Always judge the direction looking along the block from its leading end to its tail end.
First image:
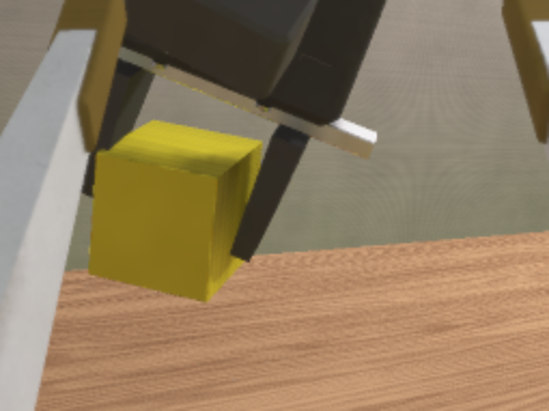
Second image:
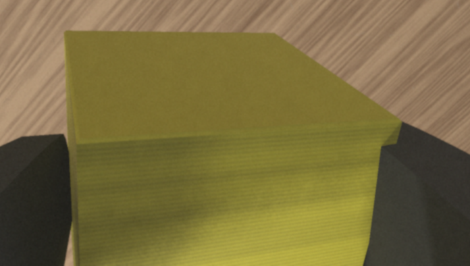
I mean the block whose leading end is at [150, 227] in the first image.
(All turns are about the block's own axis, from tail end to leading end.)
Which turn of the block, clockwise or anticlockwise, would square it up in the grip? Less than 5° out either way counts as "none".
clockwise
